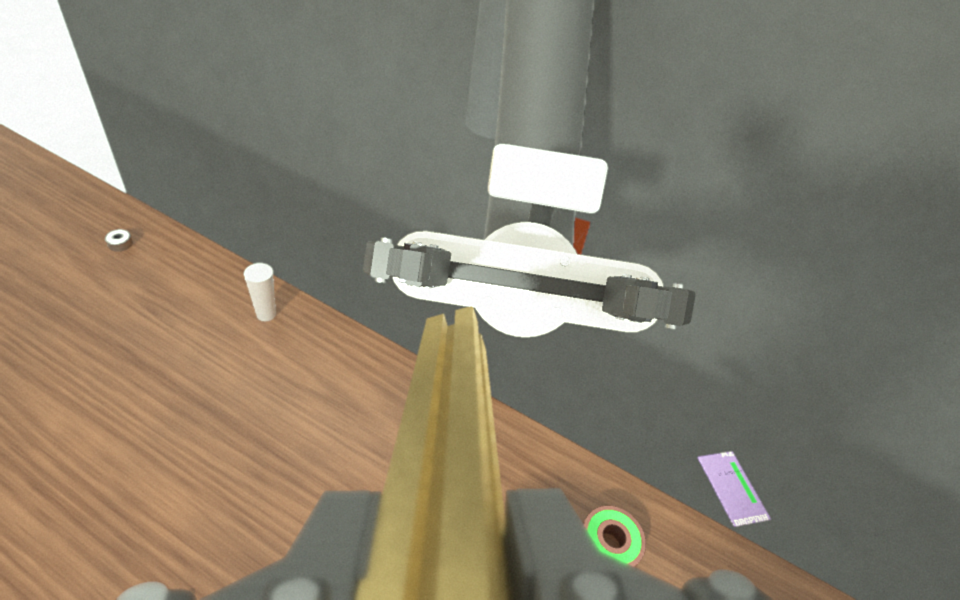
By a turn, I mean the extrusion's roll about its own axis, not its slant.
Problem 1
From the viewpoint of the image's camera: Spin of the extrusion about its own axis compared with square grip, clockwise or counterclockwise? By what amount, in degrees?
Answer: counterclockwise, 18°
